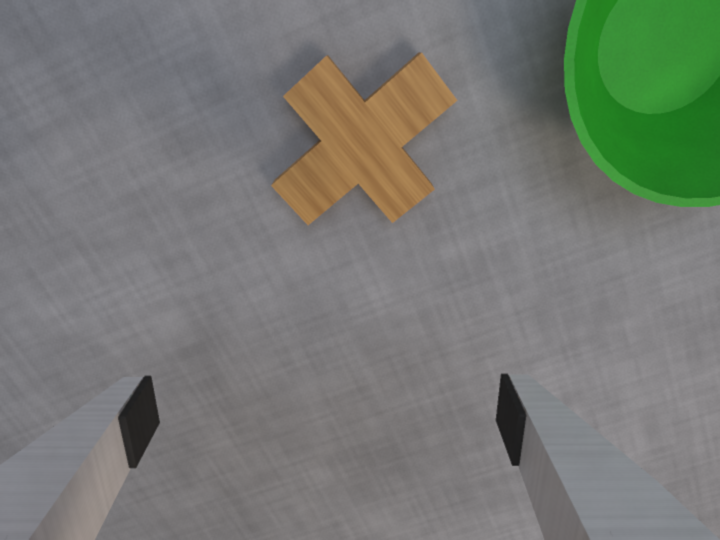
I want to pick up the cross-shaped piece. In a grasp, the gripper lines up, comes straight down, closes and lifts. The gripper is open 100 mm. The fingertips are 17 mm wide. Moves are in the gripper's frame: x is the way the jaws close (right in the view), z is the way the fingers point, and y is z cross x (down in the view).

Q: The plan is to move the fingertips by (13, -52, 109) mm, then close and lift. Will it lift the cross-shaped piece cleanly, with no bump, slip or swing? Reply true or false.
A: true
